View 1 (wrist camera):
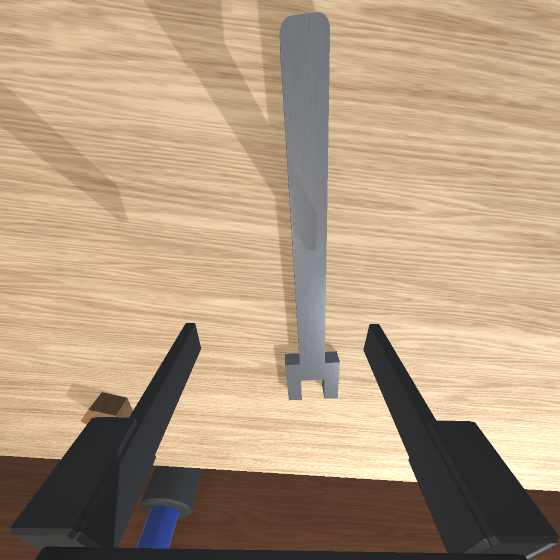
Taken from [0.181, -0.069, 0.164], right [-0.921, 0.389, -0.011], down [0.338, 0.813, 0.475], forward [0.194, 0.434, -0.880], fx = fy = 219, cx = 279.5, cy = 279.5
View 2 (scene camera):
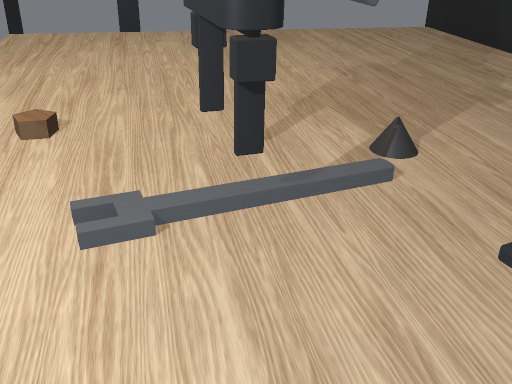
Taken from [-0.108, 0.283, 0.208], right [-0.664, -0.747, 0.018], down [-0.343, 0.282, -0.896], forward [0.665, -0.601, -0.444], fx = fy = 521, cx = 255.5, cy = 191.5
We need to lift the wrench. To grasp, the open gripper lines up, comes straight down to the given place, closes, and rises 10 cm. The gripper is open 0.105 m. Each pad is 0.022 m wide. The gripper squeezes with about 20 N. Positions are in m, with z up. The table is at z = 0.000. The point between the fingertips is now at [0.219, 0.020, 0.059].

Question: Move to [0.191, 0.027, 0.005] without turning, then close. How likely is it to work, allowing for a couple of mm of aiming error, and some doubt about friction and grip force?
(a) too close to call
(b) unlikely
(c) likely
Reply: c

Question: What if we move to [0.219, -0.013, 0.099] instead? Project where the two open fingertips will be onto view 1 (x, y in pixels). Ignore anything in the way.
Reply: [122, 347] and [380, 349]

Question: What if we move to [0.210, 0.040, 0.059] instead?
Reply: [226, 352] and [385, 353]

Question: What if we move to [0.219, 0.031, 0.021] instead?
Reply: [222, 312] and [353, 313]

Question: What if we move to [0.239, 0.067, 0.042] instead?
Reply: [217, 367] and [347, 369]
